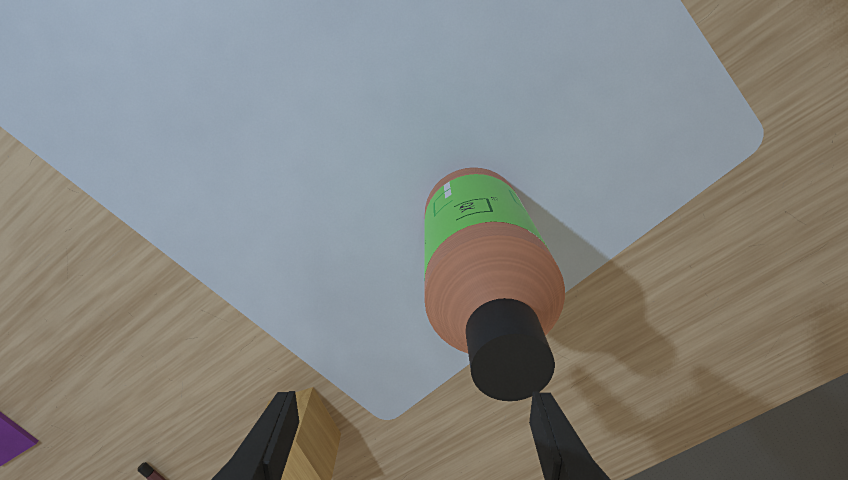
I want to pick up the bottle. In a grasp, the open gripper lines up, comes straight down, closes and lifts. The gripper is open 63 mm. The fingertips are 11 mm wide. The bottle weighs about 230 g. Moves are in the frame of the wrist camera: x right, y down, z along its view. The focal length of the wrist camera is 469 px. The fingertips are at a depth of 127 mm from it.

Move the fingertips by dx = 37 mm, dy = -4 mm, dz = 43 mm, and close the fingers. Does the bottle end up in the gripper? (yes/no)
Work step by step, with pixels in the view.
Open fingertips: (432, 353) and (606, 354)
Their height above the table: 135 mm
Way in: clear.
The fingers overlap it by 13 mm from their tips.
Width at the pads: 27 mm
Once gripped, the pads press on it head-on.
Weight: about 230 g
Center of mass: (483, 256), 4 mm horizontally from the middle of where it's gripped
The pads can hold that.
Answer: yes
